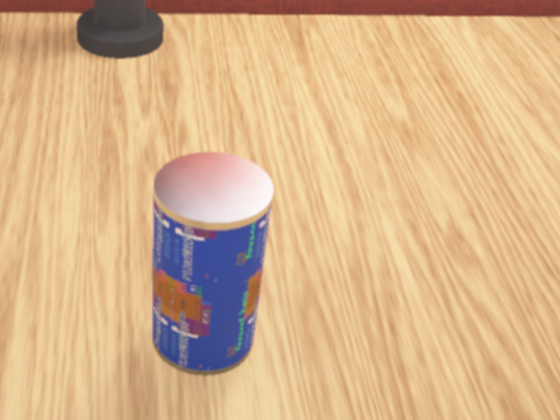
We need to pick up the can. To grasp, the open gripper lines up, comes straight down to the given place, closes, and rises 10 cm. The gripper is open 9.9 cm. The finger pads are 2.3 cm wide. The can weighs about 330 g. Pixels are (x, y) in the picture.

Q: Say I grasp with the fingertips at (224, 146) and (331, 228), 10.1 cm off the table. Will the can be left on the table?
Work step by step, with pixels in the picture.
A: Way in: clear.
Between the pads: nothing. They close 0.6 cm to the side of it.
Answer: Yes.
